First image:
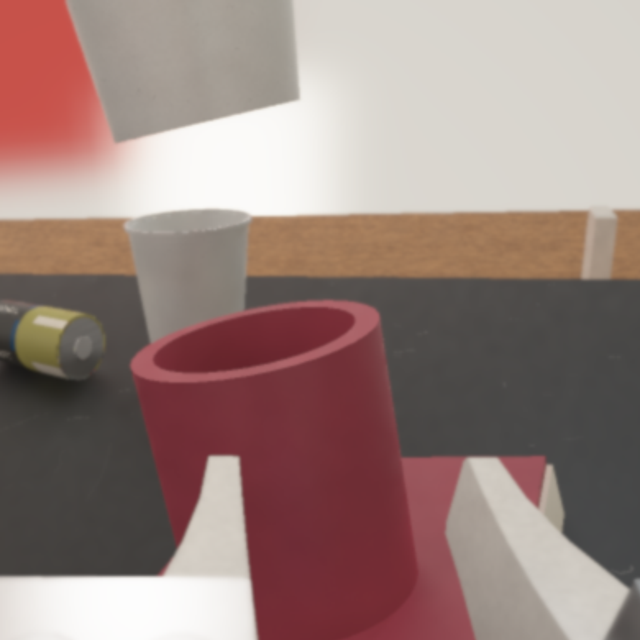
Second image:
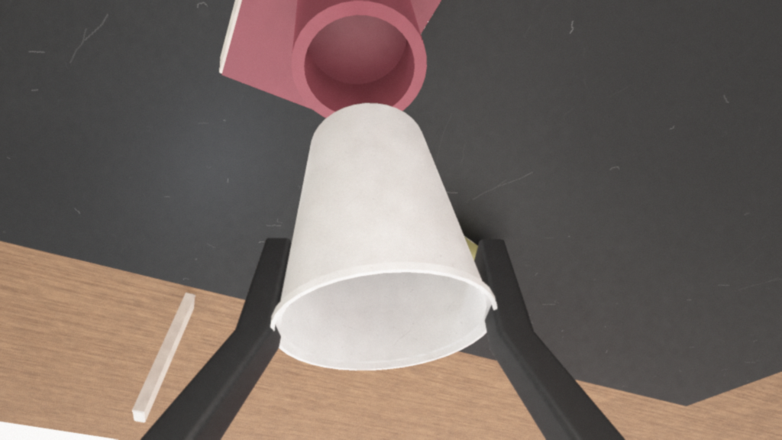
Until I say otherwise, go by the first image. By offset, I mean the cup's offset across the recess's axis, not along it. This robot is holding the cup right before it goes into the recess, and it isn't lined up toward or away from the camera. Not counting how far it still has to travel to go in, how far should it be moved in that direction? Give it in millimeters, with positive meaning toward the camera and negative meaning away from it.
+3.3 mm
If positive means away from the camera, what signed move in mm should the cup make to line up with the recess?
-3.3 mm
